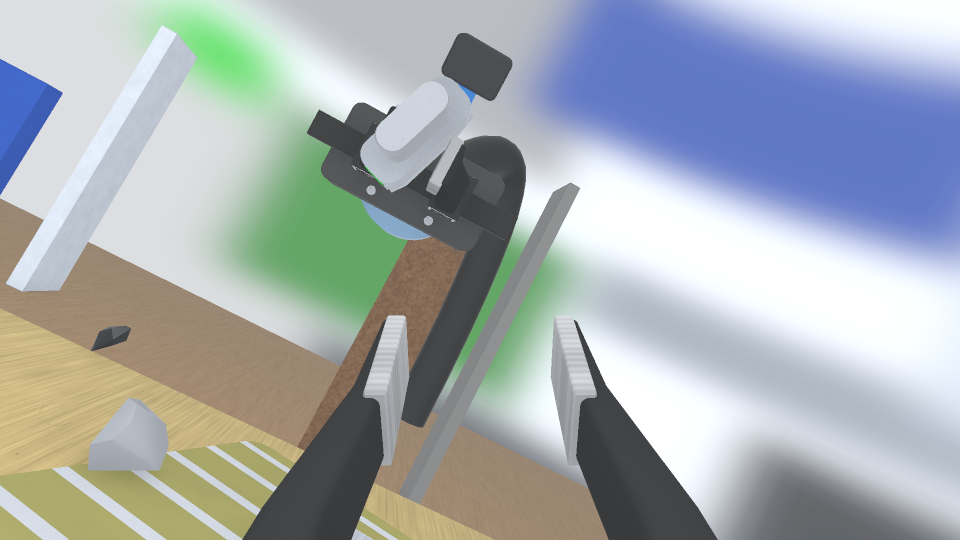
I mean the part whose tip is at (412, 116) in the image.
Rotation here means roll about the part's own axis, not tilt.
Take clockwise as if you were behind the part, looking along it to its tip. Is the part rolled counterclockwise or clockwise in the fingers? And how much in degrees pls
Counterclockwise, 19°
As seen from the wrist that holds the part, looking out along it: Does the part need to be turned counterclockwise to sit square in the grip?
No
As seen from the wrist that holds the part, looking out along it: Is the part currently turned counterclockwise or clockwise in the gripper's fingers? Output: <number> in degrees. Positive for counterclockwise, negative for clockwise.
19
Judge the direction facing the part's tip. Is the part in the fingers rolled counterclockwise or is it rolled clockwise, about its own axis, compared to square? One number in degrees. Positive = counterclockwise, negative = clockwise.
-19
